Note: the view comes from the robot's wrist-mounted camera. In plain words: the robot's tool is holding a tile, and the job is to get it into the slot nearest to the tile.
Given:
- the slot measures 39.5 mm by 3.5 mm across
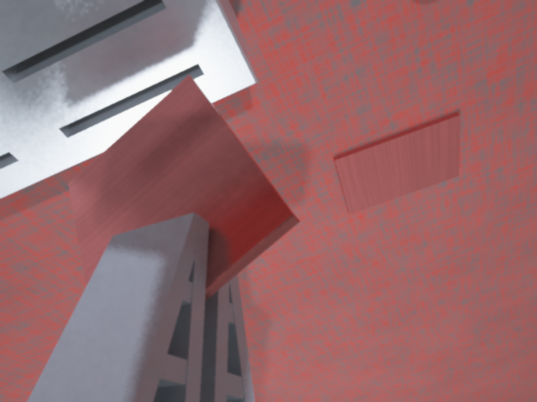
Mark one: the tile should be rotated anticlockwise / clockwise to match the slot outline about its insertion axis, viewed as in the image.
clockwise
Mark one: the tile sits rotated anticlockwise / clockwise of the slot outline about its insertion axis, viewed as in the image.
anticlockwise
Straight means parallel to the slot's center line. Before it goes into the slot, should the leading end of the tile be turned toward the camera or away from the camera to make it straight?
toward
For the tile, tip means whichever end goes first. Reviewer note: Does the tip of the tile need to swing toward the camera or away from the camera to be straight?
The tip needs to swing 10° toward the camera.
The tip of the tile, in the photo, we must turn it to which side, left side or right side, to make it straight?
right
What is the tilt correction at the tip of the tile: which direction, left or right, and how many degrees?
Right, 11°
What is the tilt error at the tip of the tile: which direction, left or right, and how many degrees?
Left, 11°
